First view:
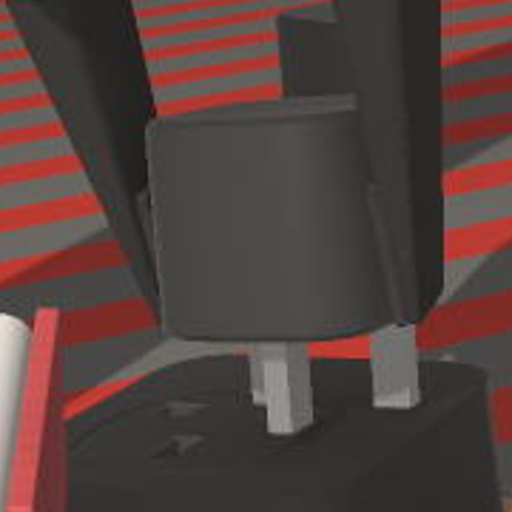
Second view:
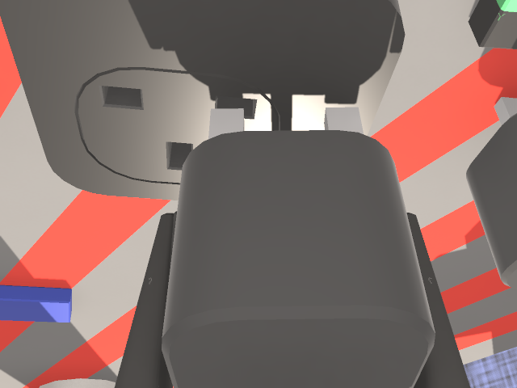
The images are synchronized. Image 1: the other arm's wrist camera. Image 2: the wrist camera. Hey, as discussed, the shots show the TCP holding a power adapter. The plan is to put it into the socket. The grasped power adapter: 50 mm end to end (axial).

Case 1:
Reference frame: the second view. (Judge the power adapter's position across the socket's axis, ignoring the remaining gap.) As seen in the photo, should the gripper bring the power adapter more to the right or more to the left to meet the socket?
It should bring it more to the left.
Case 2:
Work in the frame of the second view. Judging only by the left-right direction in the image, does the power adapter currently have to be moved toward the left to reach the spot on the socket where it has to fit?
Yes
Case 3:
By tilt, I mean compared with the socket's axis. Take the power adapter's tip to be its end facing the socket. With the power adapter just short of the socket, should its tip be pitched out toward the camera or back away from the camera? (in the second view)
Out toward the camera
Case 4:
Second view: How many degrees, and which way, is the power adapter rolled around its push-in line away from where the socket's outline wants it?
7° counterclockwise.
